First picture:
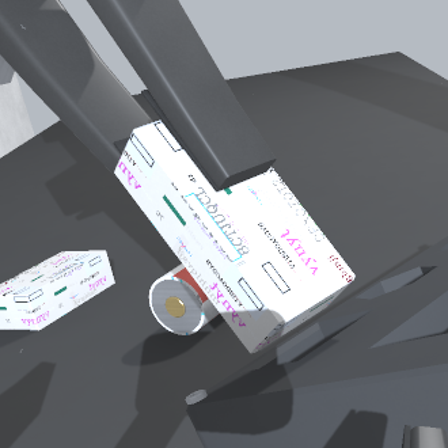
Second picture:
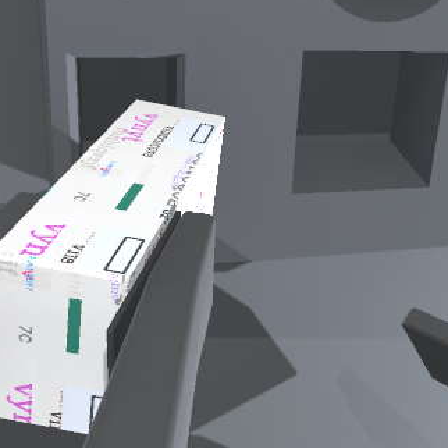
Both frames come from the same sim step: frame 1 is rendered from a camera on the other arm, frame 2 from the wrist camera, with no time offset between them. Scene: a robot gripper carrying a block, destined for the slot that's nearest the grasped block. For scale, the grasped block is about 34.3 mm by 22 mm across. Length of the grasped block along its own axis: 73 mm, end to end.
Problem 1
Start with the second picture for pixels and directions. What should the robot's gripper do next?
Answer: Swing the block's tail end 20 deg right and 3 deg away from the camera, pivoting on its tip. Twist it 5 deg counterclockwise, as seen from its tail end. Move the block 10.0 mm left and 8.6 mm toward the camera. Then push it straight in.
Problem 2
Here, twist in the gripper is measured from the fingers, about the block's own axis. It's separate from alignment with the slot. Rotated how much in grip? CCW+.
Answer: -5°
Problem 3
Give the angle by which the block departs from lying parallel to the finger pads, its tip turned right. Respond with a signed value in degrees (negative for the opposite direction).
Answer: 0
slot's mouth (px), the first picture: x=308, y=340
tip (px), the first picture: x=304, y=316
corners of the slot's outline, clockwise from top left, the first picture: x=247, y=369, x=318, y=323, x=367, y=311, x=297, y=359
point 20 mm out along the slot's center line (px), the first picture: x=284, y=284
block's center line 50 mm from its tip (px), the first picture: x=209, y=190
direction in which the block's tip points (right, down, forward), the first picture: [0.61, 0.79, -0.05]
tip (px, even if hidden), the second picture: x=175, y=169
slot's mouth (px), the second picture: x=128, y=128
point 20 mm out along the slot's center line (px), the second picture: x=131, y=161
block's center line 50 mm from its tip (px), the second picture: x=104, y=277
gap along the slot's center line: 9.9 mm
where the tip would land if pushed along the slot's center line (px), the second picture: x=171, y=152
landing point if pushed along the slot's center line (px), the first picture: x=317, y=344
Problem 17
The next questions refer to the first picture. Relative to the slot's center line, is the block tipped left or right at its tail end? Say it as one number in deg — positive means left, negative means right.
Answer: 13
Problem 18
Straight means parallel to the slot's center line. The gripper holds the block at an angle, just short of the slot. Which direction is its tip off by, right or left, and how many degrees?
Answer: Right, 13 degrees
